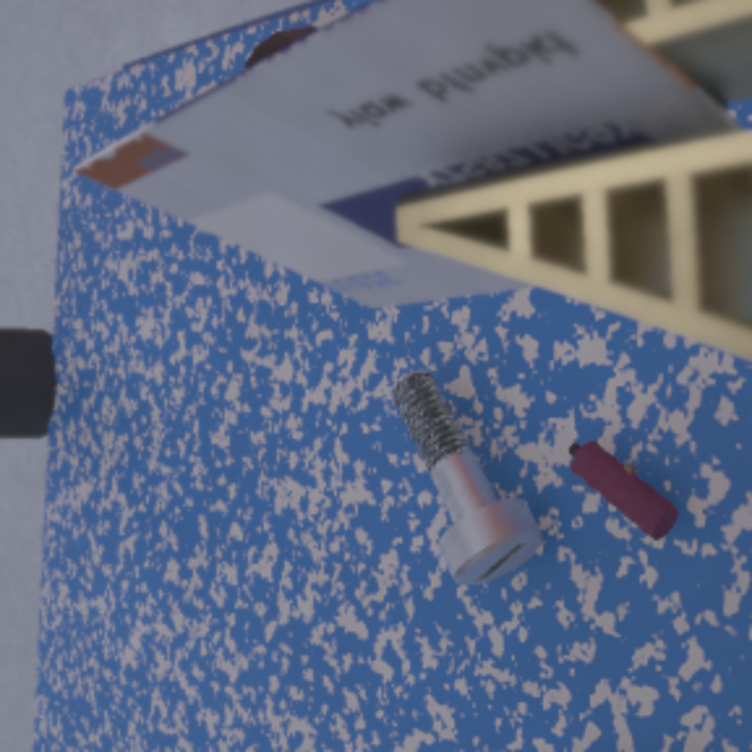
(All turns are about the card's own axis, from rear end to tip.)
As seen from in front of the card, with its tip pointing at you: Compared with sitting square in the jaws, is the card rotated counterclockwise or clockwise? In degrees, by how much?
counterclockwise, 18.7°

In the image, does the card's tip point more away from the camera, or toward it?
away

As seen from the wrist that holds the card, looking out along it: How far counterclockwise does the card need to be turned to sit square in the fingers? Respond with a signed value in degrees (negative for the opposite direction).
18.7

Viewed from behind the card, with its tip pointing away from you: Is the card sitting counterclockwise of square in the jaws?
no

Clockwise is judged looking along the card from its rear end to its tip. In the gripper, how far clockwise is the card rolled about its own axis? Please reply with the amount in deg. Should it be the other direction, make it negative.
18.7
